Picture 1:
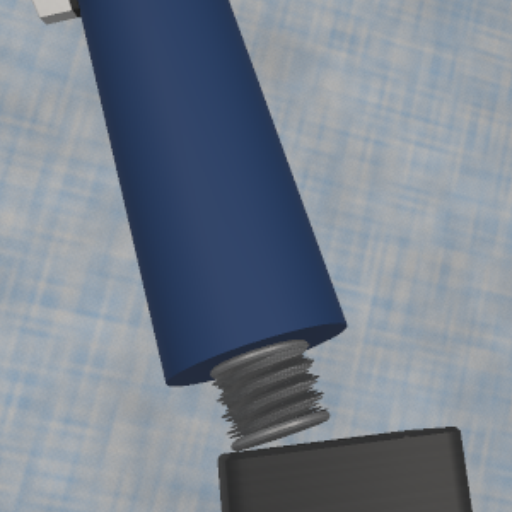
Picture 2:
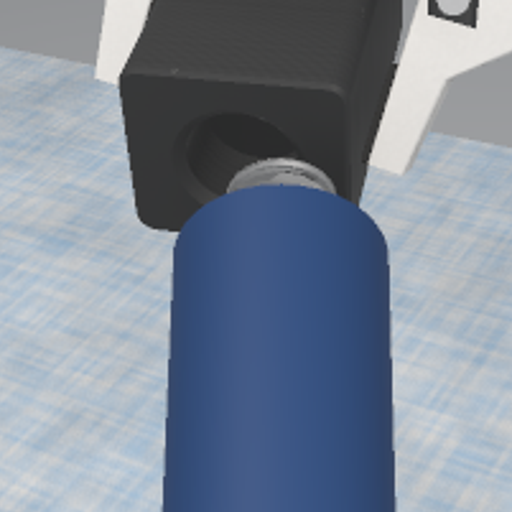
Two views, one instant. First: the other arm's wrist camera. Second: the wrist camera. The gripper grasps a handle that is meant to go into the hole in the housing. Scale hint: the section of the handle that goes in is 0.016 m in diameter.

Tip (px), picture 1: [282, 435]
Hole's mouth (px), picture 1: [327, 441]
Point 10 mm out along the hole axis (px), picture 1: [319, 371]
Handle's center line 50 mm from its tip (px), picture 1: [192, 134]
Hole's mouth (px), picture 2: [239, 166]
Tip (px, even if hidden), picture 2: [281, 196]
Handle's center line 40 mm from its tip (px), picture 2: [279, 433]
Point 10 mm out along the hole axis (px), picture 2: [223, 213]
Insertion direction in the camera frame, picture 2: [0.23, -0.63, 0.74]
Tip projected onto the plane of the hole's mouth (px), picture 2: [283, 189]
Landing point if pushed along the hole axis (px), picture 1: [283, 446]
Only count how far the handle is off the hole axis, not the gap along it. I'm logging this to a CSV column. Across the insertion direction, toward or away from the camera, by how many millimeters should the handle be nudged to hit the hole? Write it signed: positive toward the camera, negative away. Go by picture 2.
1.4
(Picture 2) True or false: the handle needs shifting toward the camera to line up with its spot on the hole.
True
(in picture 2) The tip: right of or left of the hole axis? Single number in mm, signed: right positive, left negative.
6.8
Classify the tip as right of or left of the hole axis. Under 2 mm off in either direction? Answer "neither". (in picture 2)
Right
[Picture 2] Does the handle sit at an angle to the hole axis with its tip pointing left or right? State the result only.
Left
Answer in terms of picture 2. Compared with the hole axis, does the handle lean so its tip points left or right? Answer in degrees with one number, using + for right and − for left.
-12
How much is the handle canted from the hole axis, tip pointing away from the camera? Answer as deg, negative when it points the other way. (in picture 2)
-1
